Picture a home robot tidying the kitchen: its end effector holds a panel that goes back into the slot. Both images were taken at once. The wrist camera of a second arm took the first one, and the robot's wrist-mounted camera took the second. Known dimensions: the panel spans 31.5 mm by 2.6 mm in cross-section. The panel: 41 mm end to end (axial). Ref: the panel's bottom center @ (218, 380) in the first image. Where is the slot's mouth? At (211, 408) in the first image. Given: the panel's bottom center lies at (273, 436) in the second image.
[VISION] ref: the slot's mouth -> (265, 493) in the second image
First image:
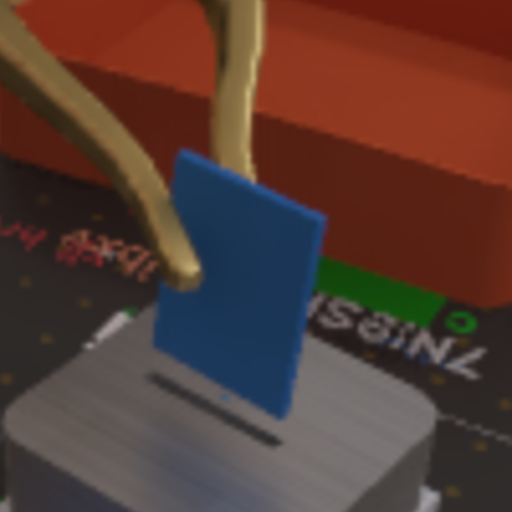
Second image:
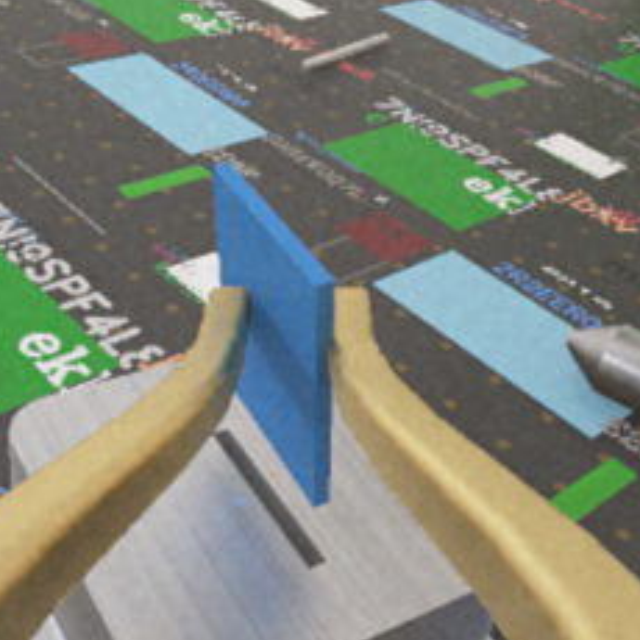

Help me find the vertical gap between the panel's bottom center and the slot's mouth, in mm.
9
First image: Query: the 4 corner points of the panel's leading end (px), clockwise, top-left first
(151, 346), (160, 342), (288, 416), (279, 421)
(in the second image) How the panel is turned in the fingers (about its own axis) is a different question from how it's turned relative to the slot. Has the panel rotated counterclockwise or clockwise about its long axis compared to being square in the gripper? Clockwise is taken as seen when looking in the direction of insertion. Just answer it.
counterclockwise
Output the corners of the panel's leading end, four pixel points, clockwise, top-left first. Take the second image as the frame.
(224, 378), (239, 373), (329, 503), (313, 509)
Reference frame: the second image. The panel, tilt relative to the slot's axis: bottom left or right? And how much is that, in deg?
6° right
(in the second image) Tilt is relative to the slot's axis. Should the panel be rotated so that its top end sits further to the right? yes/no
yes
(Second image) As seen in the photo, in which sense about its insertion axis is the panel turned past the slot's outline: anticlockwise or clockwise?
clockwise
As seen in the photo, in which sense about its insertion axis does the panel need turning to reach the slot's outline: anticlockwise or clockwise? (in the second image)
anticlockwise
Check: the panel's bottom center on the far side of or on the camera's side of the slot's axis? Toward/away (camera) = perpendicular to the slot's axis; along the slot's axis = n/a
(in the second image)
far side
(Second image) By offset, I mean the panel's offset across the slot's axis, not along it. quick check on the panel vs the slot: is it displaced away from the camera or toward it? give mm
away from the camera, 3 mm
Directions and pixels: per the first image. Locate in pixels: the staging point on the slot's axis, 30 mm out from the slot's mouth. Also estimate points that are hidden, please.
(219, 281)
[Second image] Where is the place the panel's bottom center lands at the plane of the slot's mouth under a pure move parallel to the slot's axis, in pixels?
(267, 480)
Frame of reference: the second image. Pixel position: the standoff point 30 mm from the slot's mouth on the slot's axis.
(286, 343)
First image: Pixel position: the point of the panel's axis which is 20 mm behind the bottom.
(233, 288)
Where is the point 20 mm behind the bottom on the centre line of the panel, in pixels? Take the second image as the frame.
(271, 338)
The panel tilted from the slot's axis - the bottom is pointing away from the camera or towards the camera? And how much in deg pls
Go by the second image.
4° away
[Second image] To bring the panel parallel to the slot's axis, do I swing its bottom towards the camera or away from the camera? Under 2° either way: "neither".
towards
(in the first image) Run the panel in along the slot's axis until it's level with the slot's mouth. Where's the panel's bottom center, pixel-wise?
(216, 418)
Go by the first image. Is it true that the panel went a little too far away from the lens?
No
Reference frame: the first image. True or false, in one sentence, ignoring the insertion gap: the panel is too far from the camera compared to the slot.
False, it is not too far from the camera.
